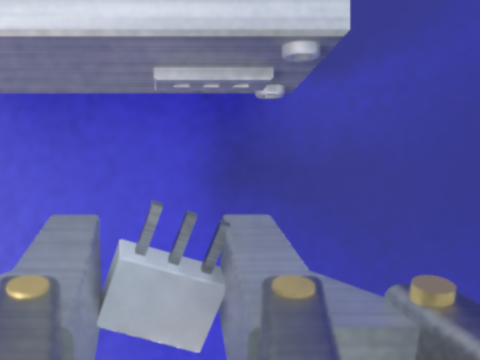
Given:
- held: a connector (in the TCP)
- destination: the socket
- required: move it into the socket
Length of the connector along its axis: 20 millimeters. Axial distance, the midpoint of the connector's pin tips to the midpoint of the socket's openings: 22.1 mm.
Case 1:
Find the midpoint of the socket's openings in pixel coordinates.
[211, 85]

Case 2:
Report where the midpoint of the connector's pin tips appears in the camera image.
[191, 213]

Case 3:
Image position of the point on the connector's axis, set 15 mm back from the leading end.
[158, 301]

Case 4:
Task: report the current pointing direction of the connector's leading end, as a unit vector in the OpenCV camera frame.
[0.32, -0.87, -0.38]

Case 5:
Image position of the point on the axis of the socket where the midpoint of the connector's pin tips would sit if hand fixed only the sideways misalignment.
[211, 216]

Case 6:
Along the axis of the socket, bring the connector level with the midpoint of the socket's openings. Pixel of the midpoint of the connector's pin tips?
[191, 58]

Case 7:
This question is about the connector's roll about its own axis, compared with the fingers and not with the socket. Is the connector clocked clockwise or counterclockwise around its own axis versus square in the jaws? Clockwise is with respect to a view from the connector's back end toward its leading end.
Clockwise

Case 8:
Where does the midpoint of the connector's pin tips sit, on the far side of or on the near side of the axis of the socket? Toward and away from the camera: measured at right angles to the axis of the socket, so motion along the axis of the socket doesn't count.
Near side

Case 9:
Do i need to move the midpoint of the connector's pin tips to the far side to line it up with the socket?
Yes

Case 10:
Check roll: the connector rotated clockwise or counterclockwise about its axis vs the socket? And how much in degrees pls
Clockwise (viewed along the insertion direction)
6.5° clockwise

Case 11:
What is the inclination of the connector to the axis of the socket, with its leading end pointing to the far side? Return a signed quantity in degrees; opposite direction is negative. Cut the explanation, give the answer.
-23.4

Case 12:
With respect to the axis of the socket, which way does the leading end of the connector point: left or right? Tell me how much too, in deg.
20.0° right

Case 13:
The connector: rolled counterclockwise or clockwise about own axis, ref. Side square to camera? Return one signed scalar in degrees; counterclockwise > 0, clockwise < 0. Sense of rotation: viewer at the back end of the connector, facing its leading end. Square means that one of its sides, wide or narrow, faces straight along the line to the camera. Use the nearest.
-12.7

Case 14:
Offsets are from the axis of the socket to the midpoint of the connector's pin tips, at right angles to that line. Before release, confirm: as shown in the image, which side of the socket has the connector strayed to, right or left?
Left

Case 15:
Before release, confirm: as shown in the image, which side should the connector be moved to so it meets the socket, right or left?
Right
